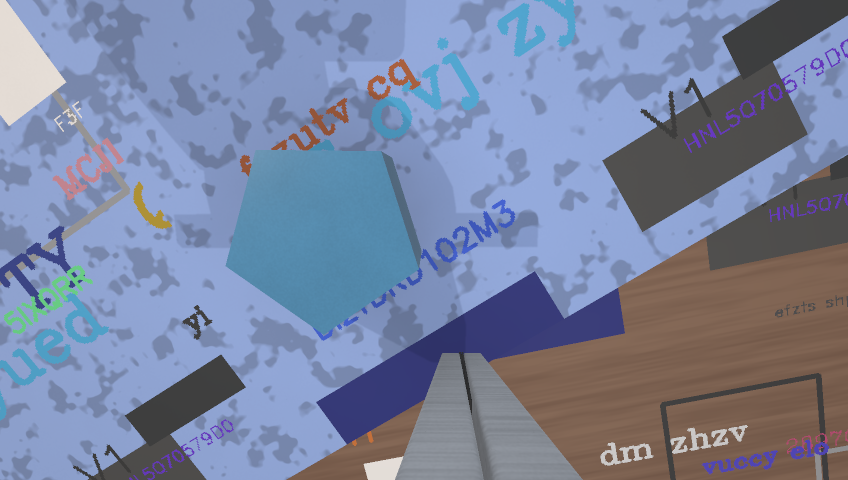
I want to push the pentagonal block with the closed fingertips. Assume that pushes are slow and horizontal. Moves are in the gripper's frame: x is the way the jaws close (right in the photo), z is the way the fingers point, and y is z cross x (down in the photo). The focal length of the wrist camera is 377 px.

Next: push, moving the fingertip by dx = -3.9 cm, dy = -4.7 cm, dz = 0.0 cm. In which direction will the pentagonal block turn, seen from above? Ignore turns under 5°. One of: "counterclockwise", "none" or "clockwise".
none

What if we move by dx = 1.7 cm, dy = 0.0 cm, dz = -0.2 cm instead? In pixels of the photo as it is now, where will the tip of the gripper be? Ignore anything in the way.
(511, 374)

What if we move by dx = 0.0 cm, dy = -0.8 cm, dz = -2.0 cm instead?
(466, 380)
